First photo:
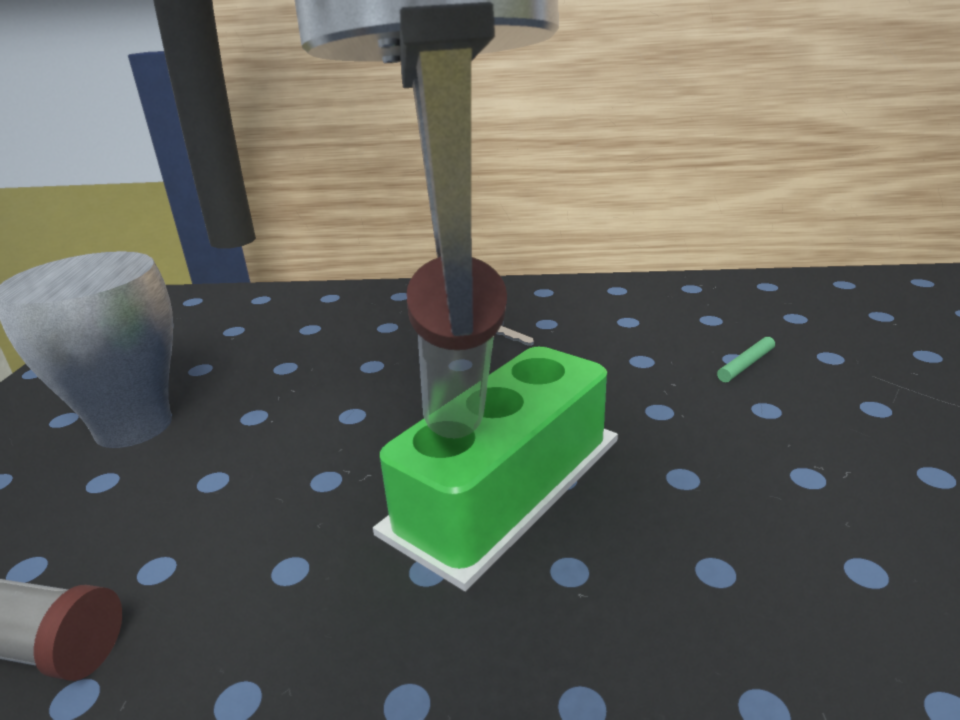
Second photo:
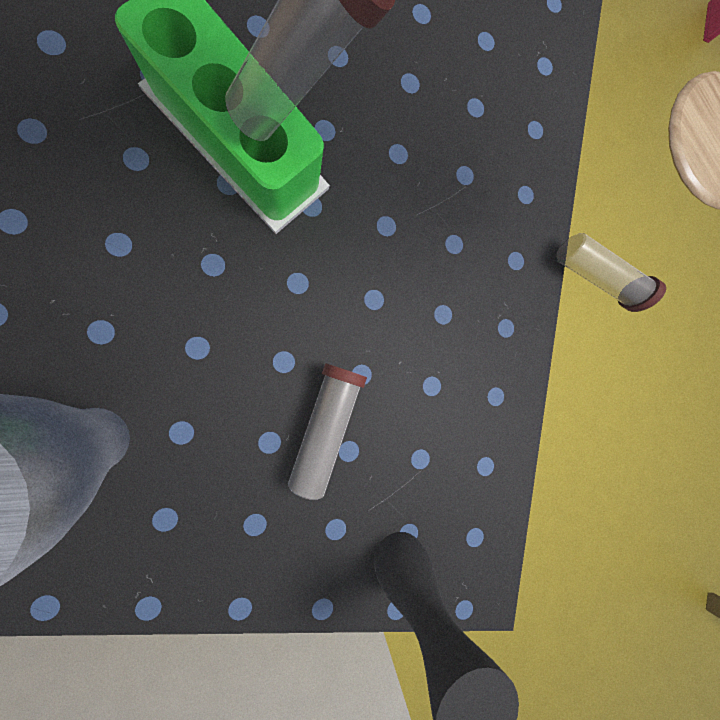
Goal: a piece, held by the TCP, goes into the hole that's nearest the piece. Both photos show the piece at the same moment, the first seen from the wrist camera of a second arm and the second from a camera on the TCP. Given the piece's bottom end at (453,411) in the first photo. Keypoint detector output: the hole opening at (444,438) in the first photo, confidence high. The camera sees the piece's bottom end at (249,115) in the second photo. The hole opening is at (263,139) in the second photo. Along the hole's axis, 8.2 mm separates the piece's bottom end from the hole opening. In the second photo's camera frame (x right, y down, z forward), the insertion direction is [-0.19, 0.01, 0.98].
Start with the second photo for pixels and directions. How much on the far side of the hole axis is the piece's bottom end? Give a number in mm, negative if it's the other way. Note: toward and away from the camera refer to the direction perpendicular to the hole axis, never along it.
6
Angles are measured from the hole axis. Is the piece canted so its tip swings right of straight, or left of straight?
Left
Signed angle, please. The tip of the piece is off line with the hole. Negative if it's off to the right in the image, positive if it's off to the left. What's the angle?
32°
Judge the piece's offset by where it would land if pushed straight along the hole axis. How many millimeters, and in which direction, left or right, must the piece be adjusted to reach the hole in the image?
5 mm, right
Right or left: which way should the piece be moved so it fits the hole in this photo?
right
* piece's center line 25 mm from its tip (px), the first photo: (454,380)
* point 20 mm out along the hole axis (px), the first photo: (439,393)
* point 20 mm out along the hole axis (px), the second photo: (259,106)
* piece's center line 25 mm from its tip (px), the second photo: (275,78)
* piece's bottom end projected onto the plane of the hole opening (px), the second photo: (252,128)
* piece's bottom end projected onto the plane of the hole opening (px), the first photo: (454,428)
